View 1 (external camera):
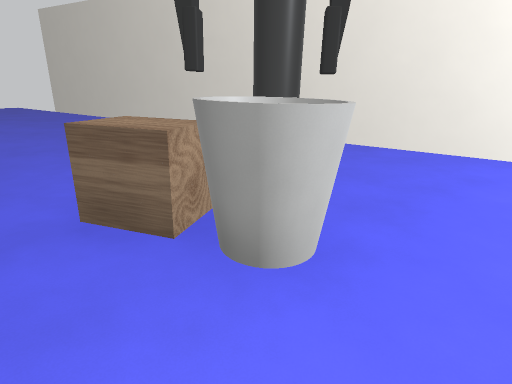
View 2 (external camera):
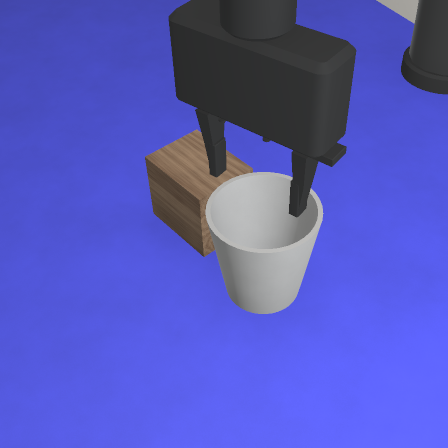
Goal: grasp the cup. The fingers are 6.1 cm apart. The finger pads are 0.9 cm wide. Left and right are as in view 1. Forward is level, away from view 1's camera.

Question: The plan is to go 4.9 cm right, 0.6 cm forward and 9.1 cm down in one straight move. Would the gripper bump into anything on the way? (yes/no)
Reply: yes
